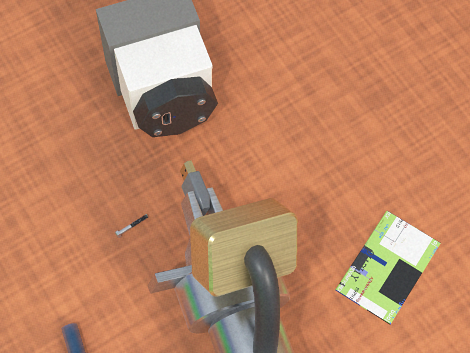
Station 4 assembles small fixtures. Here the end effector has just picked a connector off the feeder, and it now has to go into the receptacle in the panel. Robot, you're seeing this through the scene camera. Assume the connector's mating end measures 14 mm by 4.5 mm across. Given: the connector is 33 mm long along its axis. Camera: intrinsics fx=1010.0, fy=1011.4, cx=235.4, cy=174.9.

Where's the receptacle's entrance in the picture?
x=166, y=119
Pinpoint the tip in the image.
x=185, y=166
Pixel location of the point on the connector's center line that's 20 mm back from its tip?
x=196, y=193
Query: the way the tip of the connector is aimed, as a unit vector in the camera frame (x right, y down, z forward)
[-0.37, -0.85, 0.37]
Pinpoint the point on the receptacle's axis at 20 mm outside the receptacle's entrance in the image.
x=176, y=146
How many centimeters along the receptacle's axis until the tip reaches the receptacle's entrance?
3.5 cm
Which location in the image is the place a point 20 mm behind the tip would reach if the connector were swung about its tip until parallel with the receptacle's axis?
x=195, y=194
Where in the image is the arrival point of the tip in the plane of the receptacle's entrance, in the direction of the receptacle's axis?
x=167, y=118
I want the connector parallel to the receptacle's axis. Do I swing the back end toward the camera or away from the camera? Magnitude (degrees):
0°
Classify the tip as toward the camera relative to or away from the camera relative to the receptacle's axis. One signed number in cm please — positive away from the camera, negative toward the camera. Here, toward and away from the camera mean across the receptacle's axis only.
0.0
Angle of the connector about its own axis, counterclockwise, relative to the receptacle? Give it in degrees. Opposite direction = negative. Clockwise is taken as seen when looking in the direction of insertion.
-18
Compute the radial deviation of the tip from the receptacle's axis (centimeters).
0.1 cm
